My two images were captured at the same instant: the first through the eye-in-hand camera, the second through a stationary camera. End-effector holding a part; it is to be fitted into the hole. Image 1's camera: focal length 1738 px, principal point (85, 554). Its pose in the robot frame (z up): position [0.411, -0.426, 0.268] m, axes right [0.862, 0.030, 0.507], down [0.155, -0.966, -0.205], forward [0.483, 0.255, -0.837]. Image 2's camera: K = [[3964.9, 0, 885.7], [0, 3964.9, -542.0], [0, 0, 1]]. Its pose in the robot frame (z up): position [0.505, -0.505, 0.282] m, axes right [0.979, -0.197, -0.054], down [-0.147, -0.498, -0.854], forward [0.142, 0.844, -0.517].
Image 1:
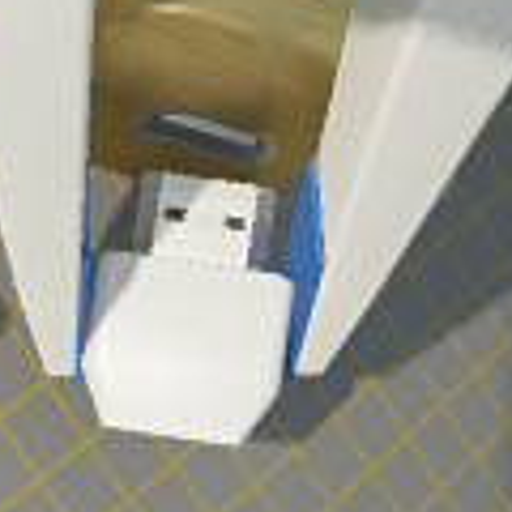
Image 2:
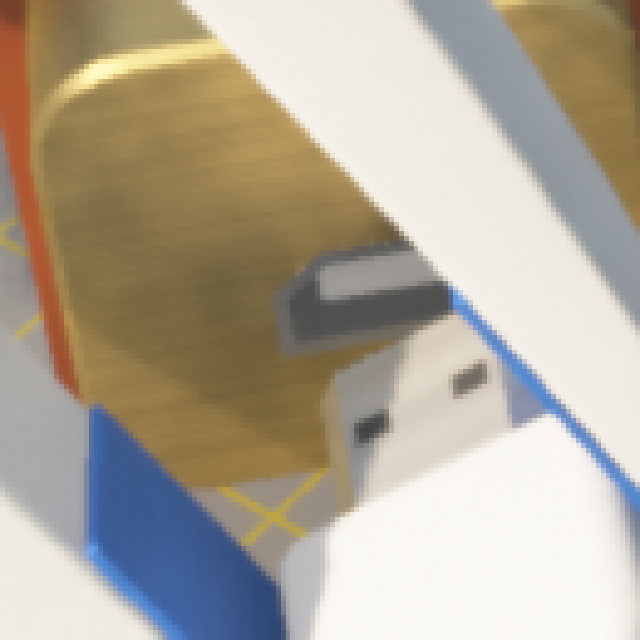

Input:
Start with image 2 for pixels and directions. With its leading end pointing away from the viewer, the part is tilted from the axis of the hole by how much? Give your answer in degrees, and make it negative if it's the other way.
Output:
-18

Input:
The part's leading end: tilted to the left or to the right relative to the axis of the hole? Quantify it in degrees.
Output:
2° left

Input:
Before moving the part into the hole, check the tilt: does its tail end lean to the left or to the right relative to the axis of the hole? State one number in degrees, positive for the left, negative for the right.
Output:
-2

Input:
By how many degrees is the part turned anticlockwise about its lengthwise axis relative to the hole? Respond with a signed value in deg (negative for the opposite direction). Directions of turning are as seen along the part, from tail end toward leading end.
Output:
29

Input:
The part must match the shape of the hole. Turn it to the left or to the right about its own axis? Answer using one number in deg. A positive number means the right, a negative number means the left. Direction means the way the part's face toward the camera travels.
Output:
29

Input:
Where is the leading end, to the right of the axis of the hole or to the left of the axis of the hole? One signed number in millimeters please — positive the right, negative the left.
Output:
0.0

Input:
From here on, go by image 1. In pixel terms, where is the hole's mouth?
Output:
(209, 136)

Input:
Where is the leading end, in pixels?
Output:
(209, 181)

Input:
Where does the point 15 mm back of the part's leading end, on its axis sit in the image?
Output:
(187, 324)

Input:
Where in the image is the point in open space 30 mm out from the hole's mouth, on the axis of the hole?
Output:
(206, 405)

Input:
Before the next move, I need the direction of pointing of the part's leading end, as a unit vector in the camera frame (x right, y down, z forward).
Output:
[0.15, -0.99, -0.03]

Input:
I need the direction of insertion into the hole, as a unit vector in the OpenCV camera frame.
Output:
[0.03, -0.97, 0.26]

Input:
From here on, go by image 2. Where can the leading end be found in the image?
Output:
(431, 347)

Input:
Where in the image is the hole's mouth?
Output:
(422, 284)

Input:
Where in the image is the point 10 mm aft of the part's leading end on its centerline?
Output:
(462, 512)

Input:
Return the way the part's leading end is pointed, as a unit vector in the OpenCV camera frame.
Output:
[-0.24, -0.73, 0.64]

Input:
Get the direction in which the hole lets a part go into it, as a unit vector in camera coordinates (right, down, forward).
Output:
[-0.20, -0.50, 0.84]

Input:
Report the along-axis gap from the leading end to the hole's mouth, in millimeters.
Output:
5.3

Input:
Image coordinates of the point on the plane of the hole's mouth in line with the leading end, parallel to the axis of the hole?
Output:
(421, 281)

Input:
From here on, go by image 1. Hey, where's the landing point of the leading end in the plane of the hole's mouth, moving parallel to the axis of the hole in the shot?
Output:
(210, 135)

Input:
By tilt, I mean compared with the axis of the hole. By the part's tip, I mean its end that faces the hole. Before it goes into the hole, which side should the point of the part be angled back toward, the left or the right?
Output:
It should be angled back toward the left.
